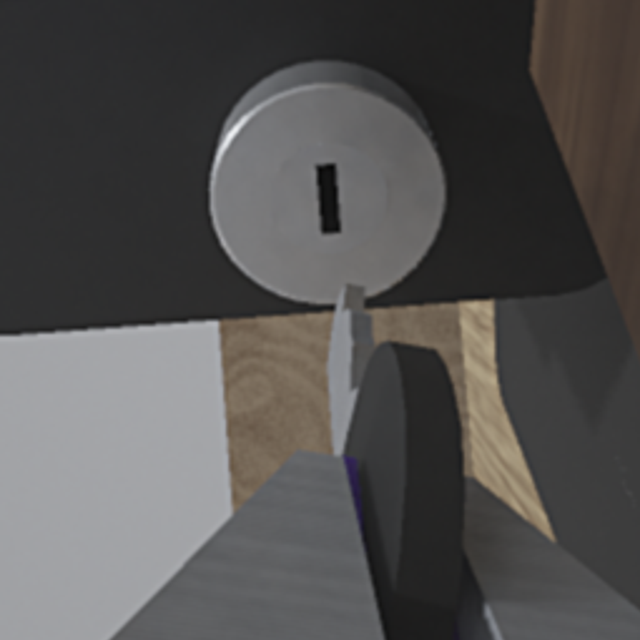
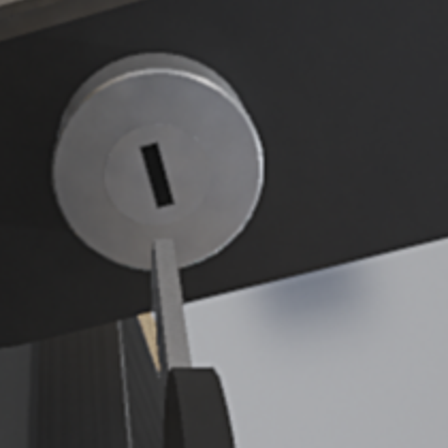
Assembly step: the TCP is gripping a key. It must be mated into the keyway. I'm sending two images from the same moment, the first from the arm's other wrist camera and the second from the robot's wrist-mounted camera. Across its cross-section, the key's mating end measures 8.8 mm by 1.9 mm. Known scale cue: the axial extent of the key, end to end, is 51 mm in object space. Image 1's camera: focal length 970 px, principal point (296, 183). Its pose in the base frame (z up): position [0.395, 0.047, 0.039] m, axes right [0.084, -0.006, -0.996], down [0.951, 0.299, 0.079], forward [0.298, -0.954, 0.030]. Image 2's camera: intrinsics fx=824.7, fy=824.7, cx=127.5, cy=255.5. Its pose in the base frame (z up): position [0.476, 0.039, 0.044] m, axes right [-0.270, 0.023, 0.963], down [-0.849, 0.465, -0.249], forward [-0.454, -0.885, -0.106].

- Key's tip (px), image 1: (345, 313)
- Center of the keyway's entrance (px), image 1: (328, 199)
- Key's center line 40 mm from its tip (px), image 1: (378, 578)
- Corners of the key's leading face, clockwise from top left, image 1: (338, 298), (357, 302), (352, 327), (332, 324)
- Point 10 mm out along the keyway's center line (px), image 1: (331, 232)
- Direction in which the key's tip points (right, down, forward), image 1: [0.00, -0.24, 0.97]
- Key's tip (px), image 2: (160, 260)
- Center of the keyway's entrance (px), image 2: (157, 175)
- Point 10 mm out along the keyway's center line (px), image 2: (160, 201)
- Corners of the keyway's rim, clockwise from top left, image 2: (139, 146), (157, 141), (174, 204), (157, 208)
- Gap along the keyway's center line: 28.7 mm
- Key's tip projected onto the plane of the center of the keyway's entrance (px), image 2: (151, 174)
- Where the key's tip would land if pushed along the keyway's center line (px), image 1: (334, 201)

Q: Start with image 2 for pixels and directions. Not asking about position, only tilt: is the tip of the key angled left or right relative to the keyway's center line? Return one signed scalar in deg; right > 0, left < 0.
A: -0.6

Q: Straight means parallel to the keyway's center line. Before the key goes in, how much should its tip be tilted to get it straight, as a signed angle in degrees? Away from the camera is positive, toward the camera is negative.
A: +6.8°

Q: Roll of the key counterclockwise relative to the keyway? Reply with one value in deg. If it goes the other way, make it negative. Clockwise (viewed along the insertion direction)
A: -15.7
